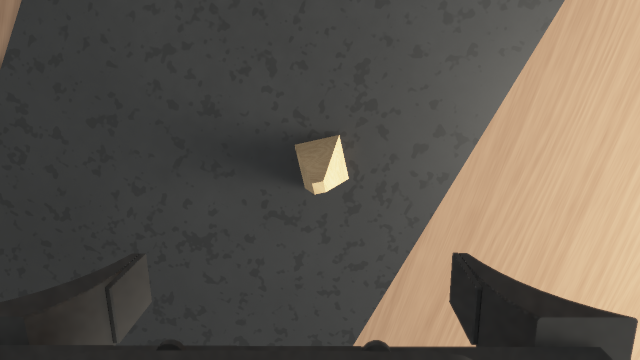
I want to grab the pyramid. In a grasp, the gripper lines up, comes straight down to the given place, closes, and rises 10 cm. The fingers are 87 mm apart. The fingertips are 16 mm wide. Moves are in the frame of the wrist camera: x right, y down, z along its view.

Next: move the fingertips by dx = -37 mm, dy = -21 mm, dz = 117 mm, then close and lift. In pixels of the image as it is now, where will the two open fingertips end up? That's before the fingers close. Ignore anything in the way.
(167, 193) and (320, 192)

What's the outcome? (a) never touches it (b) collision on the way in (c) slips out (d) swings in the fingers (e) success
b
